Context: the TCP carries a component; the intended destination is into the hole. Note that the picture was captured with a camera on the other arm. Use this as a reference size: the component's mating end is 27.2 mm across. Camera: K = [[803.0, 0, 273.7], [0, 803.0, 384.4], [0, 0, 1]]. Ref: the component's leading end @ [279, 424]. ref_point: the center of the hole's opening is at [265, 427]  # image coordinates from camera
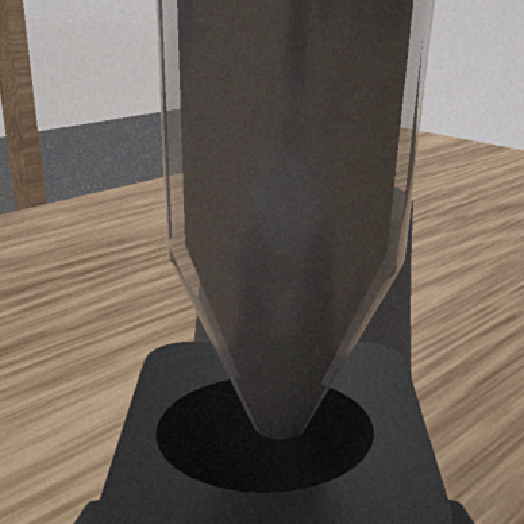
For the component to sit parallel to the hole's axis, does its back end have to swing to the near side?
no

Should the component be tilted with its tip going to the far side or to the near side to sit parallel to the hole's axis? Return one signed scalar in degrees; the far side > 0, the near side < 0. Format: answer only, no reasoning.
-2

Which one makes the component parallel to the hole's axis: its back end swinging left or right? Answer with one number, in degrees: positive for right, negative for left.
-1

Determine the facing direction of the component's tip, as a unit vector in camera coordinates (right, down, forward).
[-0.03, 0.86, 0.52]

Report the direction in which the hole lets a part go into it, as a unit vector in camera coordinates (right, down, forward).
[0.00, 0.87, 0.48]

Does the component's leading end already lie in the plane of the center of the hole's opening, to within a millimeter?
yes

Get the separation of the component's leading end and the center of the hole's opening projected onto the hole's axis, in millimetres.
0 mm

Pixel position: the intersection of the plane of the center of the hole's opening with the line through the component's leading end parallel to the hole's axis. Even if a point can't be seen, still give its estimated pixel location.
[279, 426]

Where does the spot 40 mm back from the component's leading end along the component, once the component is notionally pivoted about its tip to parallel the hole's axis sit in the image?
[281, 104]
